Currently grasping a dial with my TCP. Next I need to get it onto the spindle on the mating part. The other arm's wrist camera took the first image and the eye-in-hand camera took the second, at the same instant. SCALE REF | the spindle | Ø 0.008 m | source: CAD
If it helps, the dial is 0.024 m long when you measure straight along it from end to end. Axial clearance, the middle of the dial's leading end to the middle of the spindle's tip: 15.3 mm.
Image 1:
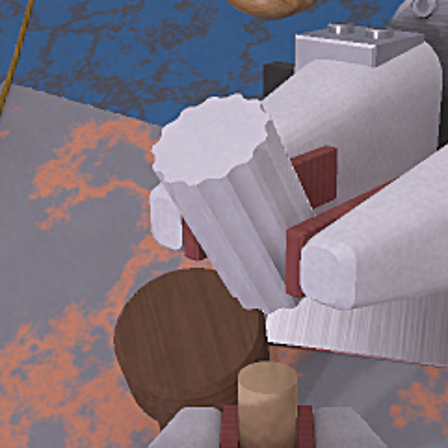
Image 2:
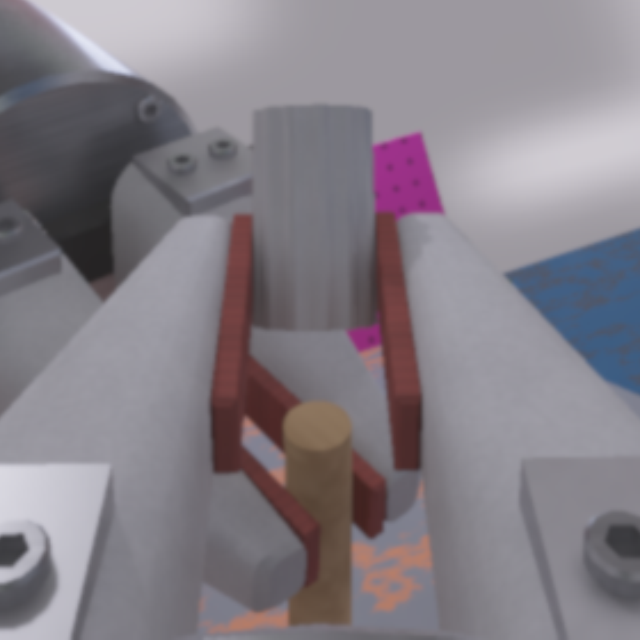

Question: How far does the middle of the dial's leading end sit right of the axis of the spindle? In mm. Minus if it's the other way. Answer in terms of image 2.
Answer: -0.2
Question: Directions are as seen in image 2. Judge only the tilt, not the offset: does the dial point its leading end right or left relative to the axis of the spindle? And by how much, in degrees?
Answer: 0°
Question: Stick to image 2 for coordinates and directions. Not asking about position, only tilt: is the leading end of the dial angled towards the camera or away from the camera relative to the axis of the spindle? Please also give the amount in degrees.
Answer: towards, 32°
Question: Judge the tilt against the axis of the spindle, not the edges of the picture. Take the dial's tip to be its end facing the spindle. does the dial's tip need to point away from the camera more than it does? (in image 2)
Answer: yes
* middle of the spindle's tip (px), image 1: [267, 377]
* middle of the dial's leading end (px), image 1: [279, 268]
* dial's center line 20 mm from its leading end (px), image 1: [222, 161]
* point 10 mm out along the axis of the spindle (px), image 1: [267, 310]
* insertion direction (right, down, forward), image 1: [0.00, 0.93, 0.37]
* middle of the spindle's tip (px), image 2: [317, 424]
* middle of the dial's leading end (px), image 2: [314, 325]
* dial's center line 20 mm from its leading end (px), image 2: [312, 143]
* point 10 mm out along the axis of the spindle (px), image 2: [316, 353]
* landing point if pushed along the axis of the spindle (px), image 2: [316, 438]
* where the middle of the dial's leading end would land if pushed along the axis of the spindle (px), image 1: [278, 370]
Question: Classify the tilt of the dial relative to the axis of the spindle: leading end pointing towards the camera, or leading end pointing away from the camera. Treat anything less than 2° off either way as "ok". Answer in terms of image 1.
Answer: away
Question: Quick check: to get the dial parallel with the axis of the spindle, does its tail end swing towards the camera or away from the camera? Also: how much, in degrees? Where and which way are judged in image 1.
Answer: away, 26°
